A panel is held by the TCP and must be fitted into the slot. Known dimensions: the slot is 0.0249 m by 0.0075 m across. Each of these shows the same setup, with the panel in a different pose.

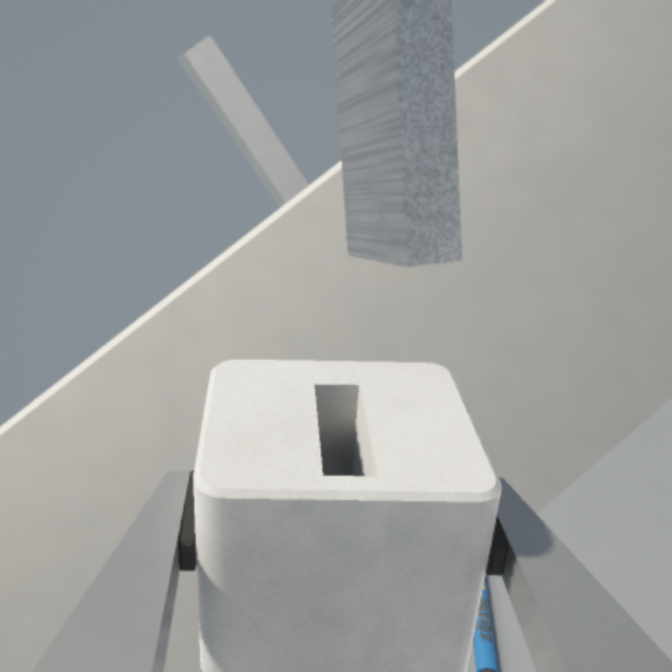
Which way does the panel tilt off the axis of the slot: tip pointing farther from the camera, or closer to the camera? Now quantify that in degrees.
Closer, 14°
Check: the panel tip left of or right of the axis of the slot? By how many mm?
Right, 5.8 mm
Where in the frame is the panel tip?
(398, 258)
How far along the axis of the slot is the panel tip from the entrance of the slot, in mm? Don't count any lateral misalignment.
26.9 mm

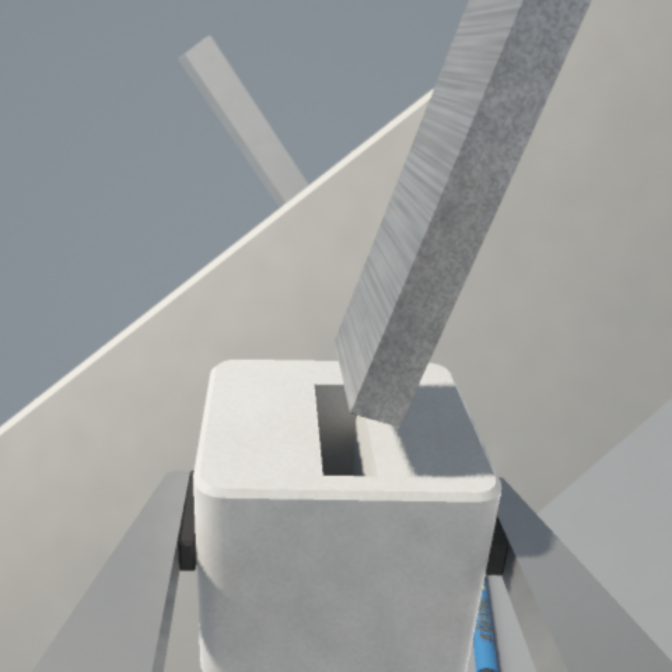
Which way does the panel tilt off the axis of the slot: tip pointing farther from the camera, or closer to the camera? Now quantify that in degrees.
Closer, 7°
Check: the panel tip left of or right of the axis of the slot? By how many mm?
Right, 2.5 mm
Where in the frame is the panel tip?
(362, 381)
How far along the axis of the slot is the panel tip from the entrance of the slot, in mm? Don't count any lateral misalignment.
7.8 mm

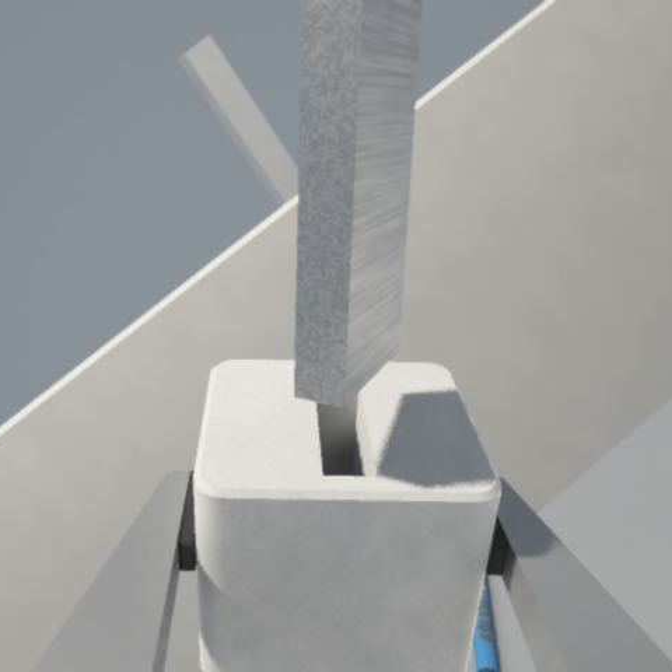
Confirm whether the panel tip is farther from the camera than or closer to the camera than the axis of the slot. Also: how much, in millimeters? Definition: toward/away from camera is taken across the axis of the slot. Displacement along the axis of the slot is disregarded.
Closer, 2.6 mm
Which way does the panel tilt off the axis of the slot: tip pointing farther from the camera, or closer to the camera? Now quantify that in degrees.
Closer, 8°
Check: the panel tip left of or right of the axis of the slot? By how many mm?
Right, 0.6 mm
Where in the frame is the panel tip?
(351, 373)
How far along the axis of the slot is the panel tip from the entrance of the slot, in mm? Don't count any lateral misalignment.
10.5 mm

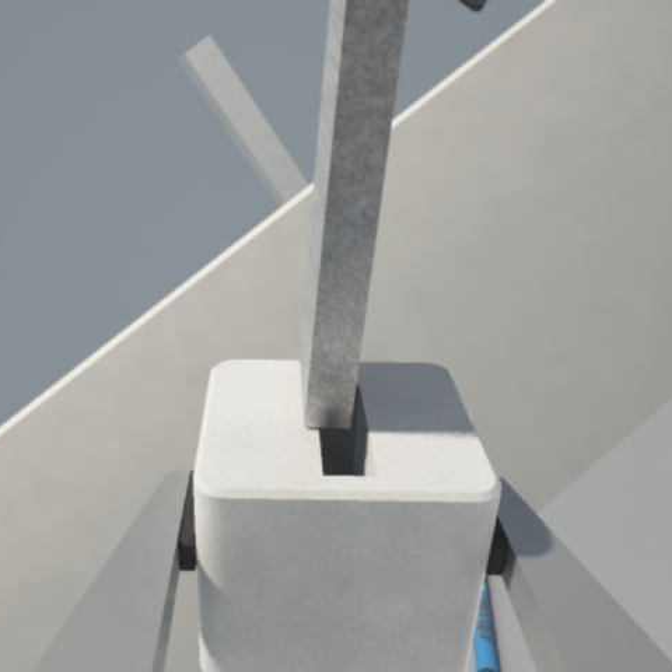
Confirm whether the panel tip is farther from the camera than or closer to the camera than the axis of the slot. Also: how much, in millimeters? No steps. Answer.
Farther, 10.5 mm
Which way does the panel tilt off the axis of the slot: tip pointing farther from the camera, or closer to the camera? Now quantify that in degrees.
Farther, 2°
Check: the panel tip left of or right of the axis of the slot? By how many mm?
Left, 3.6 mm
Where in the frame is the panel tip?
(322, 384)
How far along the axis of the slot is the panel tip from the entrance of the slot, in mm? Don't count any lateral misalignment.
0.8 mm

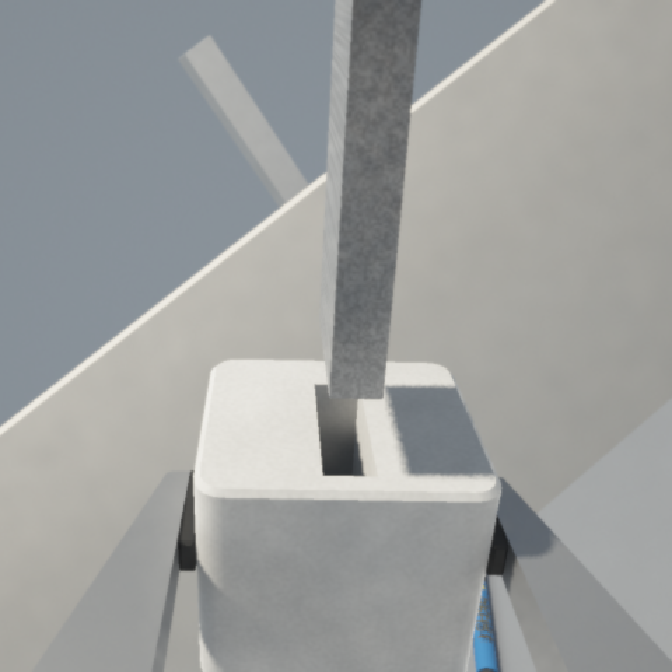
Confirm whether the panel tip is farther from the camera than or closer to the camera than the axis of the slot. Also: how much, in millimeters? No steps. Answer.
0.0 mm
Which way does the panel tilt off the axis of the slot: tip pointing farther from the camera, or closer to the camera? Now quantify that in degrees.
0°
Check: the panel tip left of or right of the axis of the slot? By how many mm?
0.0 mm
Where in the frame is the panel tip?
(347, 356)
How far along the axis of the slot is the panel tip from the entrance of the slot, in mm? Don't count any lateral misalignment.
11.8 mm

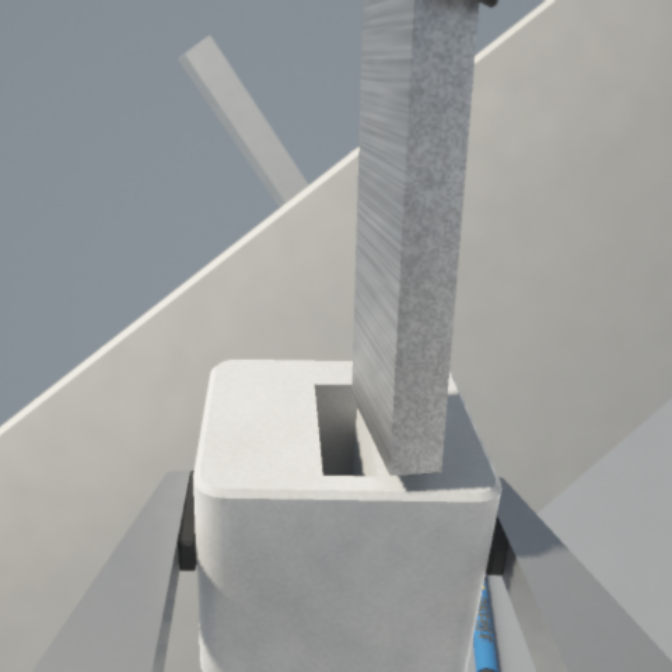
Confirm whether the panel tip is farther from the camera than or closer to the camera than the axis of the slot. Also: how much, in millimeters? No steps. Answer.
Closer, 2.2 mm
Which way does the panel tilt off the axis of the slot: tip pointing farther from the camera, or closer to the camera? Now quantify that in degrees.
Closer, 5°
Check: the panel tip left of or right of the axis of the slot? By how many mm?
Right, 7.2 mm
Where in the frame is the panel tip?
(391, 431)
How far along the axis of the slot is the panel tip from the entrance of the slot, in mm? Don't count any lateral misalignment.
1.4 mm
